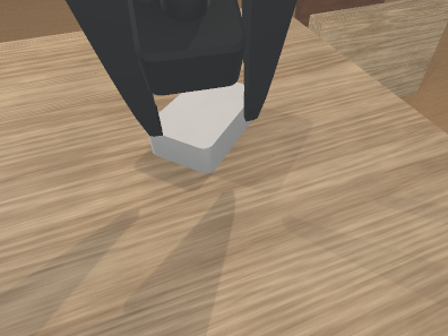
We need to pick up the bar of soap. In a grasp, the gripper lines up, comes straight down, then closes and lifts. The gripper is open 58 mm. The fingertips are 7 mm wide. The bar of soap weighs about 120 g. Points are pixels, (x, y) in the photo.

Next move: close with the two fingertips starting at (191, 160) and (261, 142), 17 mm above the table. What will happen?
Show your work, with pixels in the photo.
Way in: clear.
The fingers overlap it by 10 mm from their tips.
They only catch its edge, so the first finger pushes it aside.
Answer: A finger catches its edge, and pushes it aside.
